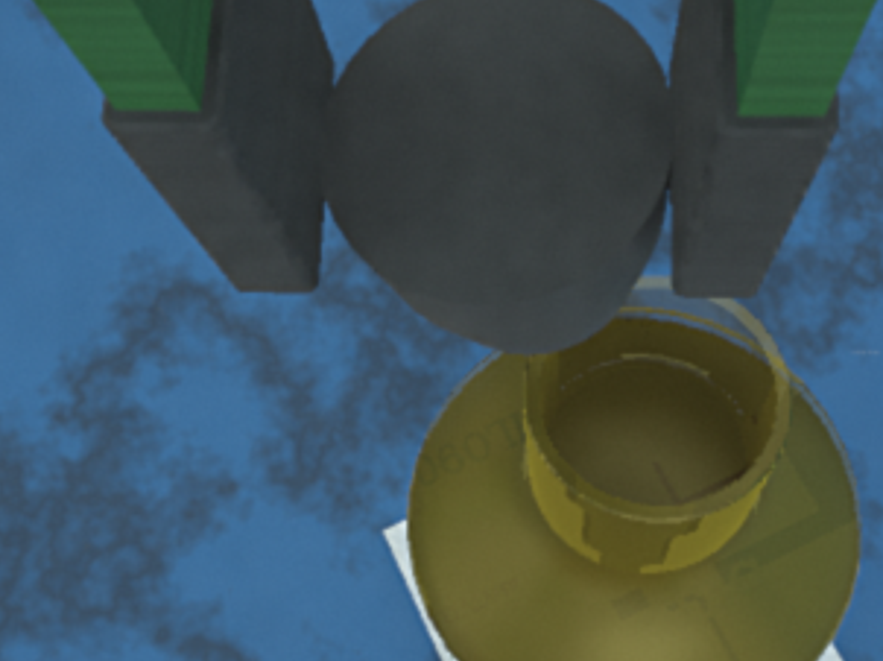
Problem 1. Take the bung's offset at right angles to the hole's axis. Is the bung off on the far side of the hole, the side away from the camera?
Yes

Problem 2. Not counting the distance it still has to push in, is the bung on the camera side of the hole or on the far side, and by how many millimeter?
On the far side, 6.1 mm.

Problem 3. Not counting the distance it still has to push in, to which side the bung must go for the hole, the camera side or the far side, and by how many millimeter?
To the camera side, 6.1 mm.

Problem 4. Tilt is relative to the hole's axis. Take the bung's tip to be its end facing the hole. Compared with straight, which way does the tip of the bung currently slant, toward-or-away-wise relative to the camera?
Away from the camera

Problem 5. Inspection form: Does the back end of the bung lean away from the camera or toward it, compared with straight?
The back end leans 8° toward the camera.

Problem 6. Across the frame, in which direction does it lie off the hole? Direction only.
left

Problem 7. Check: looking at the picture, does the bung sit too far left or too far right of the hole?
Too far left

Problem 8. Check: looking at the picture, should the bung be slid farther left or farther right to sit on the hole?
Farther right

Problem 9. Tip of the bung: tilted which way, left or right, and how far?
6° to the right

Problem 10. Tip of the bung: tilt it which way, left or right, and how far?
6° to the left

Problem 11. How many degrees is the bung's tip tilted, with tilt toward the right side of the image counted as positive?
6°
